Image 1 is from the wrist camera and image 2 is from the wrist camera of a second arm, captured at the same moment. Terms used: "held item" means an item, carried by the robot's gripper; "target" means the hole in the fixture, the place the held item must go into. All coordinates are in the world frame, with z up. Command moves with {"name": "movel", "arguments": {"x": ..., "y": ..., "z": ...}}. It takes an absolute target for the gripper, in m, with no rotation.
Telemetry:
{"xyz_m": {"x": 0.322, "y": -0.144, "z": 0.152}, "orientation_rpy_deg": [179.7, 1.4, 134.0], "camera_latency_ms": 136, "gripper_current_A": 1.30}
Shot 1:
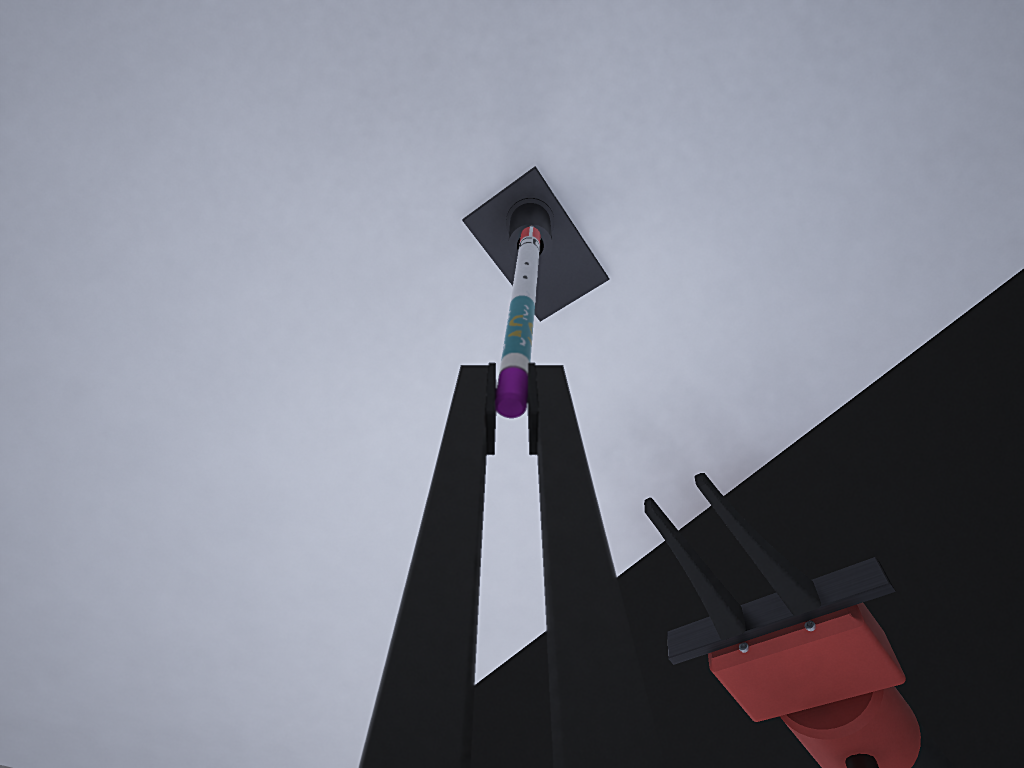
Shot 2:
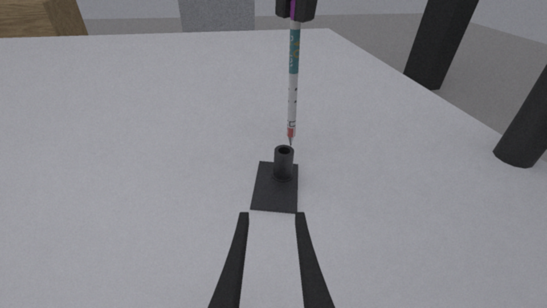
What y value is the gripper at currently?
-0.144 m
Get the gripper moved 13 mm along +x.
{"name": "movel", "arguments": {"x": 0.335, "y": -0.144, "z": 0.152}}
